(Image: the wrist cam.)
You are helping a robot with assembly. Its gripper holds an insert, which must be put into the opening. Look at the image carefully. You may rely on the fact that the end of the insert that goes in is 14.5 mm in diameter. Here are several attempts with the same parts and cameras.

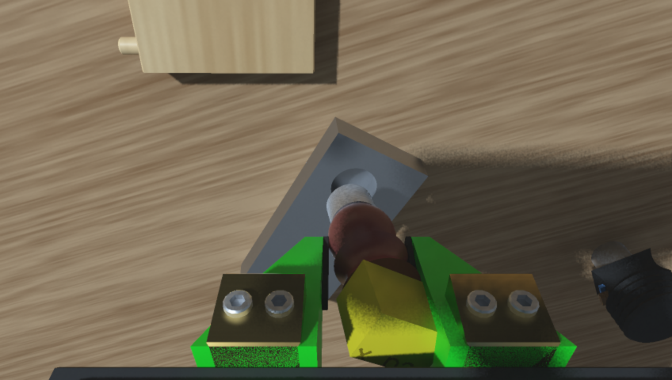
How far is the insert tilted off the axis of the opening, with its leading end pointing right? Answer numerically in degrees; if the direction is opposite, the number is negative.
-5

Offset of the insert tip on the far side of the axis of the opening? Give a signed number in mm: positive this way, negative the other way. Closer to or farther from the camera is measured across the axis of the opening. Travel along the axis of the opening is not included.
-8.1
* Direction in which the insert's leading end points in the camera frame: [-0.16, -0.47, 0.87]
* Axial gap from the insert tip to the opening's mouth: 18.8 mm

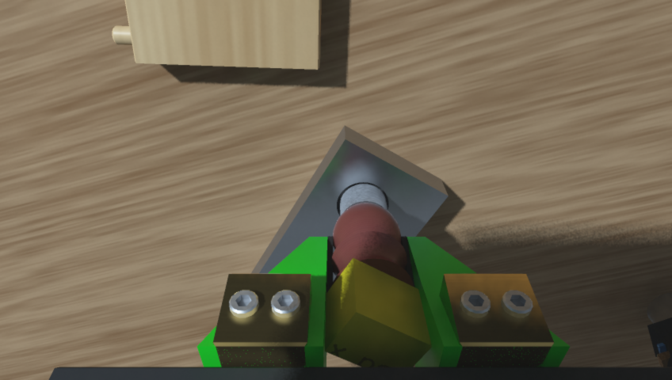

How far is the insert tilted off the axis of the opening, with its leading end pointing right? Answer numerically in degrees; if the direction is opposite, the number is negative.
0

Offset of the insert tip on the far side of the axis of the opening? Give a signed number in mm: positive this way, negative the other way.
-0.9
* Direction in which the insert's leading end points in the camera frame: [0.00, -0.48, 0.88]
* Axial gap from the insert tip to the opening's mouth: 0.2 mm
